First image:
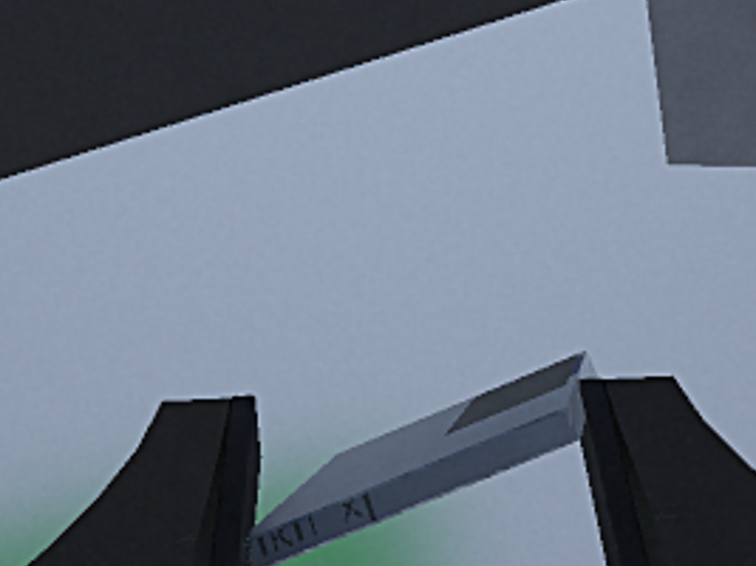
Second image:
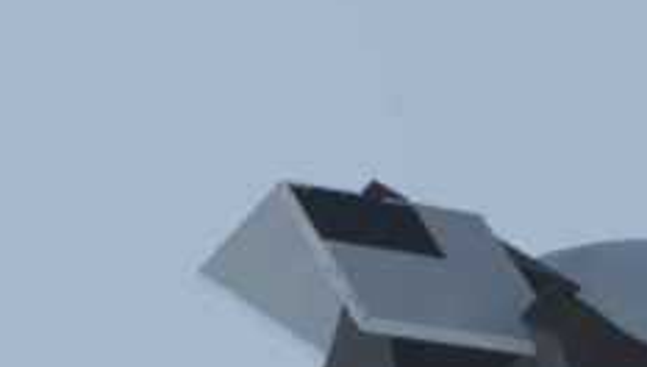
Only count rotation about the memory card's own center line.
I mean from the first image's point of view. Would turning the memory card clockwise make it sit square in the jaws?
yes
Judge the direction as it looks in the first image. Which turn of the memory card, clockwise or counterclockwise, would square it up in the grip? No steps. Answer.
clockwise
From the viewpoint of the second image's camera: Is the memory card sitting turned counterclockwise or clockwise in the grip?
clockwise
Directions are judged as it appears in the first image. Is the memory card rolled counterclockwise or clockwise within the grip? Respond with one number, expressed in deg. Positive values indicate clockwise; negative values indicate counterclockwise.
-19
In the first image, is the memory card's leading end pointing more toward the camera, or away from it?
away
